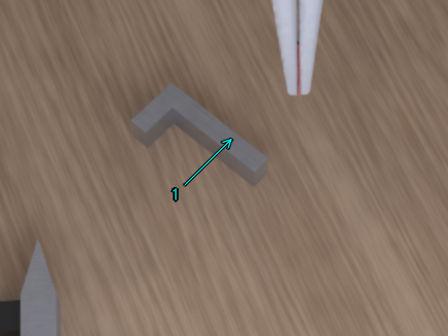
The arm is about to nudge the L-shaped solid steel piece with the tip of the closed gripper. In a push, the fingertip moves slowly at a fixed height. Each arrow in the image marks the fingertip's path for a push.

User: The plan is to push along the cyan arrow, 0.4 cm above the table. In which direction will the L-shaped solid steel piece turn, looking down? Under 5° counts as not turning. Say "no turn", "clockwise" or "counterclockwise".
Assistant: counterclockwise
